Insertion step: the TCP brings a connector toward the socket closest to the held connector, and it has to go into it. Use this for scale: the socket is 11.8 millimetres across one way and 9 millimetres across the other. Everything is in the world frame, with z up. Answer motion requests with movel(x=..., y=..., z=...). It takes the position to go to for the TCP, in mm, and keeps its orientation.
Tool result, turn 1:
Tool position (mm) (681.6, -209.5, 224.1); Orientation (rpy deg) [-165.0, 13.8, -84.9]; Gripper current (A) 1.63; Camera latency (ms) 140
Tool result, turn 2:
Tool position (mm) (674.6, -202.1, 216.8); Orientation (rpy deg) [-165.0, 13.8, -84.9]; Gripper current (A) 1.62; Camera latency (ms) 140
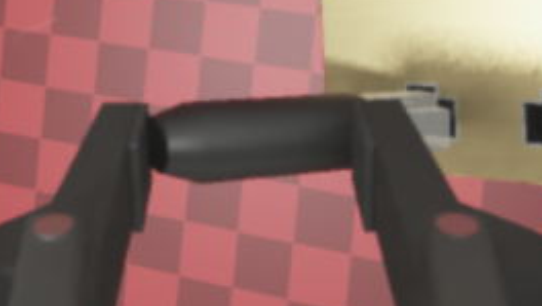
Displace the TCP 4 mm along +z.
movel(x=674.6, y=-202.1, z=220.8)
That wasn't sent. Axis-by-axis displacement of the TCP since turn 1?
(-7.0, 7.4, -7.3)
